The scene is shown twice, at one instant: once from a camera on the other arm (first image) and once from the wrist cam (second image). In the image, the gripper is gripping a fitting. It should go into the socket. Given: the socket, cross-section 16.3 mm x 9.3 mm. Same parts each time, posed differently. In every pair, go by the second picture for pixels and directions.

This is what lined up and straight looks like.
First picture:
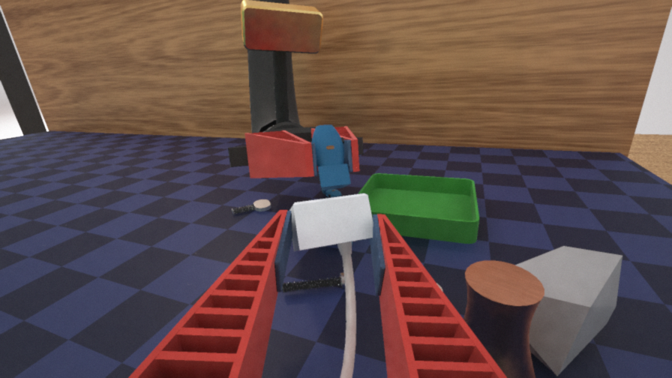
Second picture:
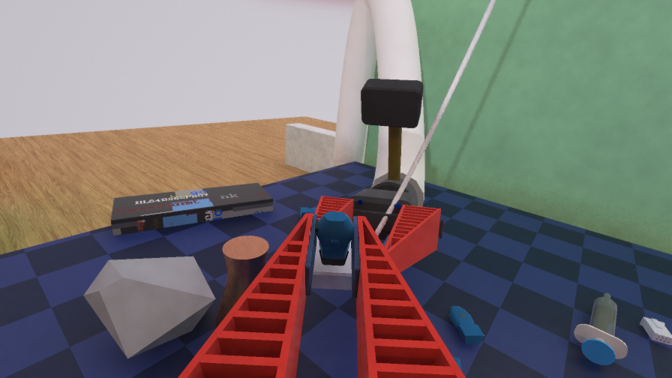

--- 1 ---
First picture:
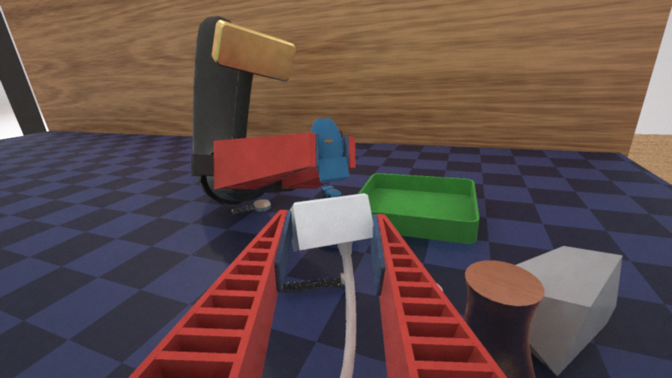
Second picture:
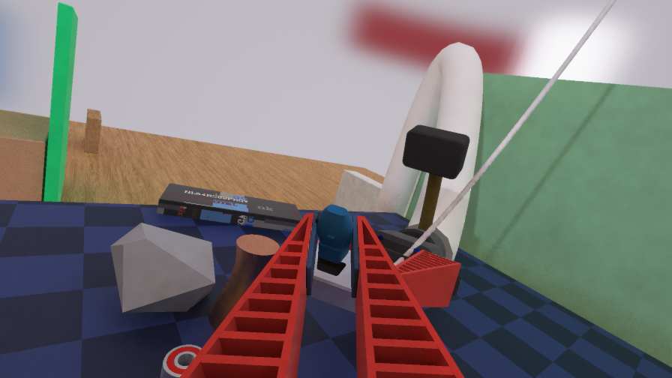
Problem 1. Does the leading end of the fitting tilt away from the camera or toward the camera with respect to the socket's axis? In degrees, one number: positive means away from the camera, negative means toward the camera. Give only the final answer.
0.1
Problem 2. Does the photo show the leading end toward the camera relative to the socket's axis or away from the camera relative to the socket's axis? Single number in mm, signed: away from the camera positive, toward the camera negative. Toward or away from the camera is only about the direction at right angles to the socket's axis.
0.0
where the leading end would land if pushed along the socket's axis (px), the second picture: [329, 265]

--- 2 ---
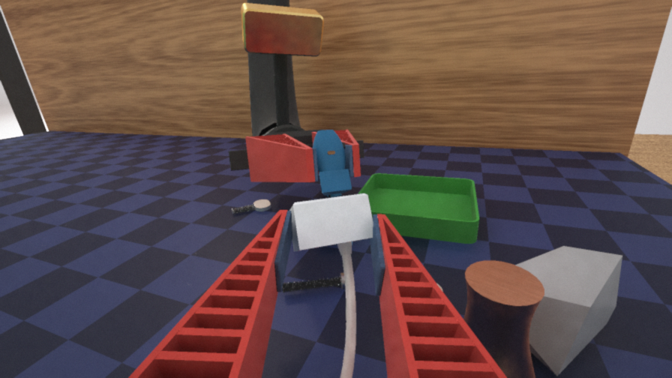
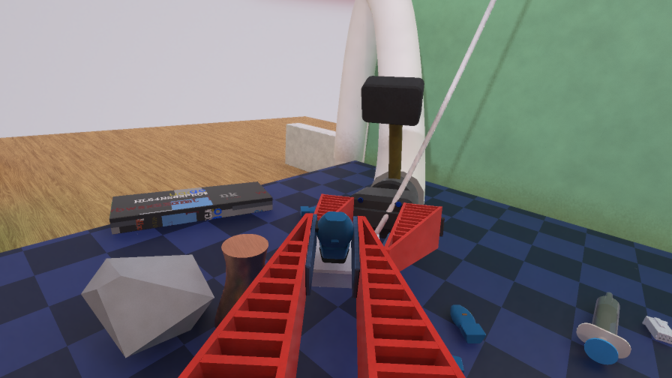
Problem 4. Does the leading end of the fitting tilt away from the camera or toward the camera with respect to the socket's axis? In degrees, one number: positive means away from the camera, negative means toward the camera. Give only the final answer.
0.0
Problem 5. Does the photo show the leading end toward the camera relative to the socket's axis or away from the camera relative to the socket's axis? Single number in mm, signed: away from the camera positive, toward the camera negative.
0.0
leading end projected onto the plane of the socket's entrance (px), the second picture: [333, 254]
